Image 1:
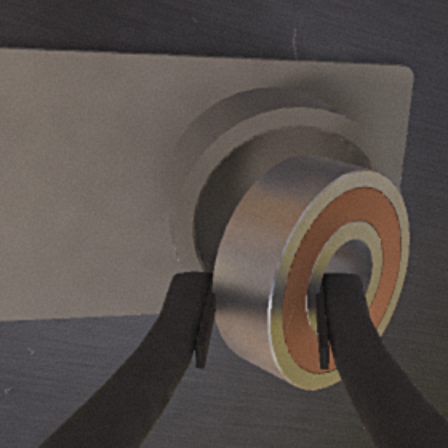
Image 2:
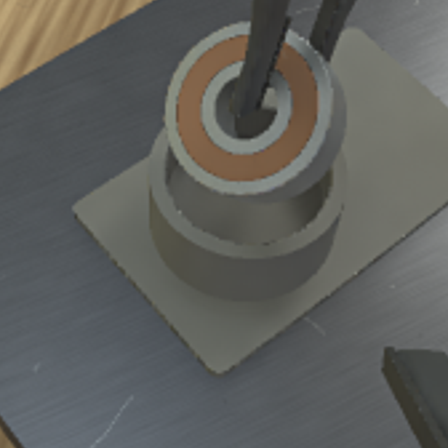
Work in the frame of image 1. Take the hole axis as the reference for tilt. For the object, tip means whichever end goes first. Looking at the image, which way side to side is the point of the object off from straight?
Left

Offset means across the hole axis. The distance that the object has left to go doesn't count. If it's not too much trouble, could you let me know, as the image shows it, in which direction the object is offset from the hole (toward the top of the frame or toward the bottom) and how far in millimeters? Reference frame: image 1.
Toward the bottom of the frame, 1 mm

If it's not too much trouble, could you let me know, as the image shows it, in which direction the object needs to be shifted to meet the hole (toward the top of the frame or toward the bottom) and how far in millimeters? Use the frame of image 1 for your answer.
Toward the top of the frame, 1 mm

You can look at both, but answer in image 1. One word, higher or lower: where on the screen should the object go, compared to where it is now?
higher

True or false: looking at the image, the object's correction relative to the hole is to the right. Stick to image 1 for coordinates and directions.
True

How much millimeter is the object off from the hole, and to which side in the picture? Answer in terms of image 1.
5 mm to the left
